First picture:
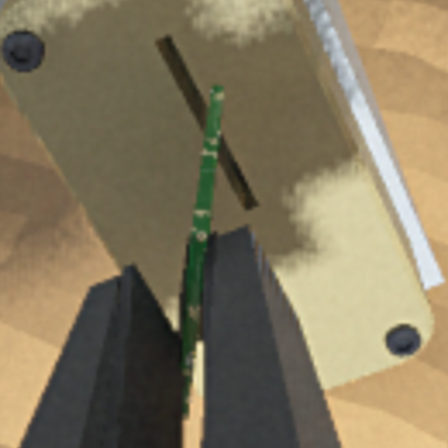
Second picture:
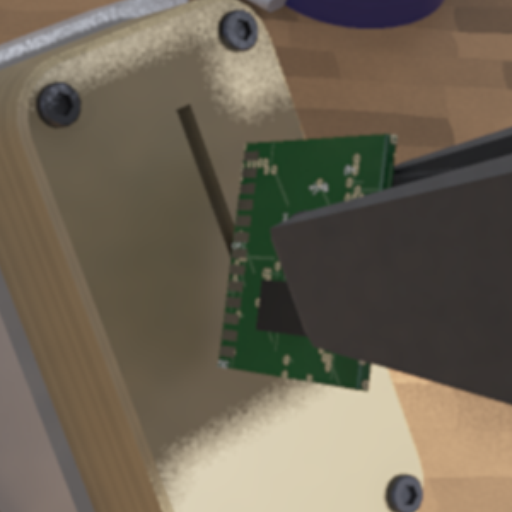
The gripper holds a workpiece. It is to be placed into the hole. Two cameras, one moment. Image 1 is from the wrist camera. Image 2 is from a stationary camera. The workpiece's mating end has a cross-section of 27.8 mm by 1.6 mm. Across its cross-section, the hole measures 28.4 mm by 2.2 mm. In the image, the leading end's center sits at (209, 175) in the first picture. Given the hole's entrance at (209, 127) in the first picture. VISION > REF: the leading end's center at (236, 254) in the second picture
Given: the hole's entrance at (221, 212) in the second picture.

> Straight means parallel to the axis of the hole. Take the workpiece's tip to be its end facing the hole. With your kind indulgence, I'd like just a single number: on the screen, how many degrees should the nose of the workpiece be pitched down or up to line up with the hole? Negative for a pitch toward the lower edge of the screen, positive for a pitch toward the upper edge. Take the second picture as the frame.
-3.0°
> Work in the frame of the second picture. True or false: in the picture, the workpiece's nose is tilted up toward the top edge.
True
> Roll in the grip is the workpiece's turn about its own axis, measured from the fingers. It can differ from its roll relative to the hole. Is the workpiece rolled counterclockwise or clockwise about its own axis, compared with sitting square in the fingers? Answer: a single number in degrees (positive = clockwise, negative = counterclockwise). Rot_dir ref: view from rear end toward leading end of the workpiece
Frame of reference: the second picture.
+29.8
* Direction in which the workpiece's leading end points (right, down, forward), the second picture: [-0.49, 0.02, 0.87]
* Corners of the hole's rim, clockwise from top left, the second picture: (176, 109), (190, 103), (266, 312), (253, 319)
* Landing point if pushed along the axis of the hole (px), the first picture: (209, 162)
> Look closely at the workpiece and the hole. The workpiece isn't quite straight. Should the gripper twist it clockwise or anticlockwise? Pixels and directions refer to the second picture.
anticlockwise
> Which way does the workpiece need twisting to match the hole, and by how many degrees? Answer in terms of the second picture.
Counterclockwise, 29.8°
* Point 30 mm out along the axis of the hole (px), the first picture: (210, 255)
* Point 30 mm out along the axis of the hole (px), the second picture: (370, 197)
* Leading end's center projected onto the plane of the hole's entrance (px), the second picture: (221, 255)
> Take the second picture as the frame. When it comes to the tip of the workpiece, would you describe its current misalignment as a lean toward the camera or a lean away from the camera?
Away
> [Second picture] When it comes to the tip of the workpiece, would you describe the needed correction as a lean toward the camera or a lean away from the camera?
Toward
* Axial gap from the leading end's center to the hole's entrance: 3 mm
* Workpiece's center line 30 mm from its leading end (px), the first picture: (190, 326)
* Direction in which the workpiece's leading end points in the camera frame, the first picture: [0.07, -0.58, 0.81]
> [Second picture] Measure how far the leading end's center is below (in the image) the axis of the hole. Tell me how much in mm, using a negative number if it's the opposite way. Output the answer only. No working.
+5
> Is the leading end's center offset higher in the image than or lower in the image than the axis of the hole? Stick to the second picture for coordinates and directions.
Lower
